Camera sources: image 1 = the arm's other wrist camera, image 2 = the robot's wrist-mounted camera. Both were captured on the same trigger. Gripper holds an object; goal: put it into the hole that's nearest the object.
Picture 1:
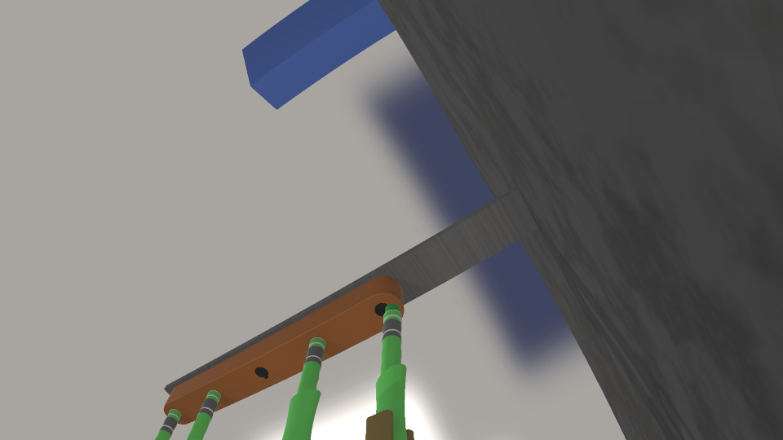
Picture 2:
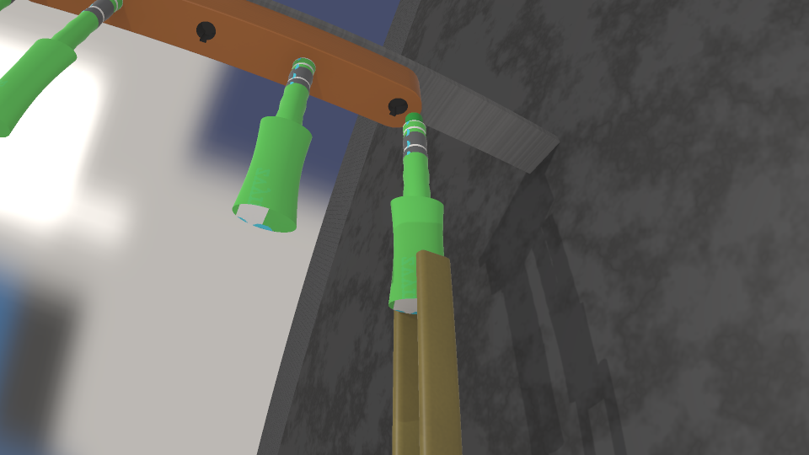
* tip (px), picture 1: (392, 309)
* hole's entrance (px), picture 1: (382, 309)
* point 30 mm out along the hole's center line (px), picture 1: (381, 347)
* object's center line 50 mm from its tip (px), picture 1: (390, 383)
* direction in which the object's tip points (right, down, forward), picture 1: [0.02, -0.39, 0.92]
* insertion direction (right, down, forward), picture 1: [0.00, -0.37, 0.93]
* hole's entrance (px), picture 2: (398, 106)
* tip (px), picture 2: (413, 119)
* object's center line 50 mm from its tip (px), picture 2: (417, 212)
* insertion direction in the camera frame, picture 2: [-0.04, -0.75, 0.66]
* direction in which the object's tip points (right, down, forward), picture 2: [0.00, -0.75, 0.66]
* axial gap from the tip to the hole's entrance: 6 mm
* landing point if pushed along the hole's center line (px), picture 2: (413, 110)
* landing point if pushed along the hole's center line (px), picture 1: (392, 302)

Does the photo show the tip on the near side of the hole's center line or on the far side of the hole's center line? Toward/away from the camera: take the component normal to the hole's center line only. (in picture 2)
far side

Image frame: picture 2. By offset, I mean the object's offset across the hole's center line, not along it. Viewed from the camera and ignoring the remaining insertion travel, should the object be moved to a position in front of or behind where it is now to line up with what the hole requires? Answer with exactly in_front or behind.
in_front

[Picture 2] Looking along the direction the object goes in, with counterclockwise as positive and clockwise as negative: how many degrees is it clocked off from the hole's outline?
21°

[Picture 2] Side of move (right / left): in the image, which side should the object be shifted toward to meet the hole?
Left

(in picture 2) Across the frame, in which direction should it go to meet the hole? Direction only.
left

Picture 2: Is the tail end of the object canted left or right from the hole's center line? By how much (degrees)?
left, 2°

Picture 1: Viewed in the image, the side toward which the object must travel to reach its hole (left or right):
Left

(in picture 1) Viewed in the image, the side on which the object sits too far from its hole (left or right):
Right
